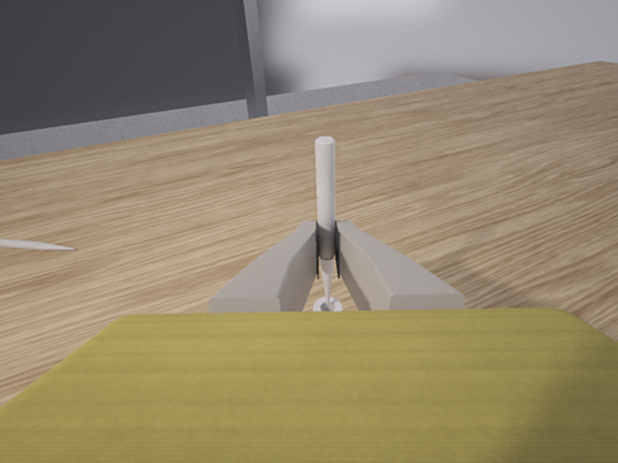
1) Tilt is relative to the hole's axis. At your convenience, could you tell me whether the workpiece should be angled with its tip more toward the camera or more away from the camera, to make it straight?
Away
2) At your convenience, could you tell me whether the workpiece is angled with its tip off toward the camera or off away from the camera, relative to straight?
Toward
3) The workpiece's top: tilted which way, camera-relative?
Away from the camera.
